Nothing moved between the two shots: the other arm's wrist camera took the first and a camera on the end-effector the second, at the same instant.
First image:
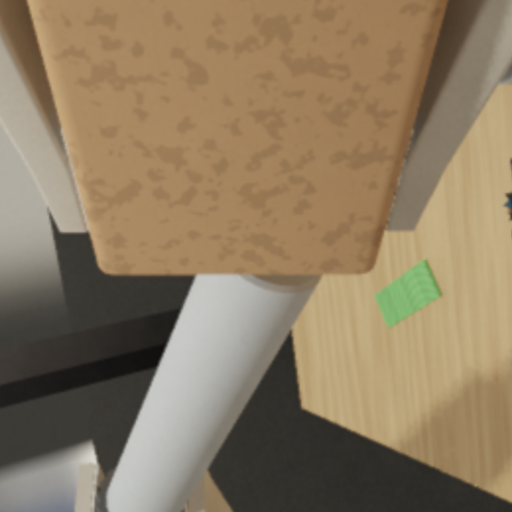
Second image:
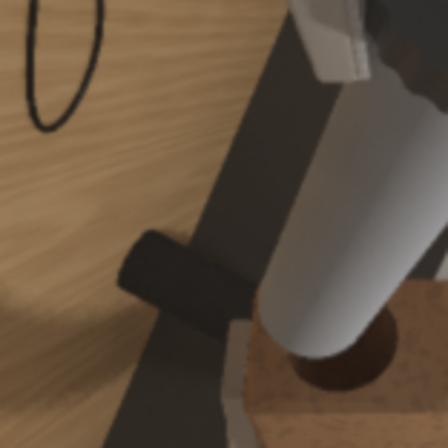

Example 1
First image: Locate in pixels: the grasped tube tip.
(271, 247)

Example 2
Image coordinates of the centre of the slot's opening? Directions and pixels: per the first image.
(249, 207)

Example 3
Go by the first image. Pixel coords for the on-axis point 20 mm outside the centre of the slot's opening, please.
(248, 264)

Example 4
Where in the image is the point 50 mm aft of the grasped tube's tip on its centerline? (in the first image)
(208, 372)

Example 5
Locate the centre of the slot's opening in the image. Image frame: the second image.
(342, 339)

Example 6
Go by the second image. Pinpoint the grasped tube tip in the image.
(313, 304)

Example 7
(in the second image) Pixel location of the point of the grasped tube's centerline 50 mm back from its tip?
(356, 230)

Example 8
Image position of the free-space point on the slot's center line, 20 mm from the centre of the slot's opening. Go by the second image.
(332, 303)

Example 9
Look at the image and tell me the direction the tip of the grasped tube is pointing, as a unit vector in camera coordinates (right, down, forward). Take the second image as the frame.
[-0.29, 0.39, 0.87]

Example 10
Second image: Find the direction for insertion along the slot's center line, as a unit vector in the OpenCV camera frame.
[0.03, 0.55, 0.84]

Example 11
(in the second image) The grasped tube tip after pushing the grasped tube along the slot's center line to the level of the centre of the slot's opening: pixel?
(321, 332)

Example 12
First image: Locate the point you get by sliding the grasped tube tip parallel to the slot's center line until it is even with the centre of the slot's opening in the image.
(274, 200)

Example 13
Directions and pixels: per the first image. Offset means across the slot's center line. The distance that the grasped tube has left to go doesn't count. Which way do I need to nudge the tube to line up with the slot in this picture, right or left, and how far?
Left, 5.3 mm

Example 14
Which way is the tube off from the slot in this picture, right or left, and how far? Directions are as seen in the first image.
Right, 5.3 mm

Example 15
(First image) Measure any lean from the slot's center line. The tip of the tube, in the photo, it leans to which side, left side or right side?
right

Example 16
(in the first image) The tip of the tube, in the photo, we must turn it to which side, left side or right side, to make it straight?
left

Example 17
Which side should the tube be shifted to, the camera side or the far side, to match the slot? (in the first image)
The camera side, 2.2 mm.

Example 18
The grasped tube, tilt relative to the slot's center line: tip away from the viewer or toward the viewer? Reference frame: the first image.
away

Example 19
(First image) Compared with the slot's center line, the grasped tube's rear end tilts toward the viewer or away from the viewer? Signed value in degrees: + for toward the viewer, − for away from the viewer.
11

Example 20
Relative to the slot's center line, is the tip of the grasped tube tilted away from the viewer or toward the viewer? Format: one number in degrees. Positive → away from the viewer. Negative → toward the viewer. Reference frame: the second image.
15
